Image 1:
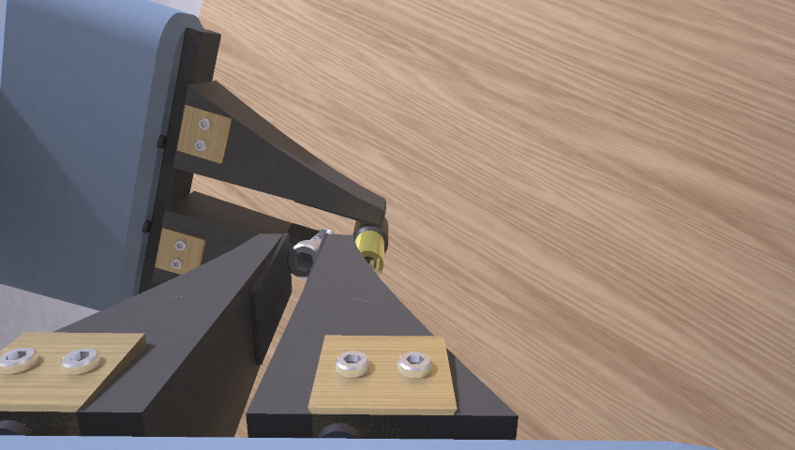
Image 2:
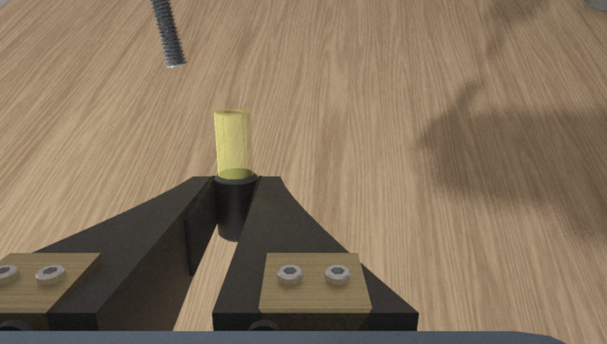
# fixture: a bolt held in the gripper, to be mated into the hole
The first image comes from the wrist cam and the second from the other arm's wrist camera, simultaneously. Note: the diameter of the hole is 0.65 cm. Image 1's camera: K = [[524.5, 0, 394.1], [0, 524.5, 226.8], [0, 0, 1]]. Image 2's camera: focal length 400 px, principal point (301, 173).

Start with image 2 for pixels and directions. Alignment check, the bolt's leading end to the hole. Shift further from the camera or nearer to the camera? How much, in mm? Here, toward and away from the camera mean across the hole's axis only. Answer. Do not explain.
13 mm further
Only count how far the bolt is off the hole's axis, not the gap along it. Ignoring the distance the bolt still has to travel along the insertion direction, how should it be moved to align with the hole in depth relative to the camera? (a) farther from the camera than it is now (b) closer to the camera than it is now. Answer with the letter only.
a
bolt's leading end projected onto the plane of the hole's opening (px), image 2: (182, 121)
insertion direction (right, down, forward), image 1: [0.00, -0.32, 0.95]
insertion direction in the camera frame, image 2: [0.00, 0.95, 0.32]
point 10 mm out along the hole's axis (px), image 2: (230, 79)
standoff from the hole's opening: 15 mm
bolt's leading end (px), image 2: (177, 65)
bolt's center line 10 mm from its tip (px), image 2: (167, 26)
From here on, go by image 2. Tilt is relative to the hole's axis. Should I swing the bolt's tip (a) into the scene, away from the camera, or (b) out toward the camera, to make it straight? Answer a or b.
b
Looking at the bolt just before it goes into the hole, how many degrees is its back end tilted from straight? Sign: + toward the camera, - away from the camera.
+3°
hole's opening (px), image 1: (367, 264)
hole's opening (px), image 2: (232, 111)
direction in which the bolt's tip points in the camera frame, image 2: [0.14, 0.91, 0.40]
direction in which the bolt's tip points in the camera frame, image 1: [0.04, -0.16, 0.99]
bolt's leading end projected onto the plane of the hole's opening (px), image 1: (331, 222)
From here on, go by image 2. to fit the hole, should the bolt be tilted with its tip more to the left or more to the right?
left
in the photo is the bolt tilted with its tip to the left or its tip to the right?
right
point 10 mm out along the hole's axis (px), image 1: (366, 276)
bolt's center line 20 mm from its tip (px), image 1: (314, 250)
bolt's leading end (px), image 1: (326, 237)
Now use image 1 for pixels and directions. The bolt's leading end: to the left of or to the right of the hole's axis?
left
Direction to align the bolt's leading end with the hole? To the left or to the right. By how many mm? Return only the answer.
16 mm right
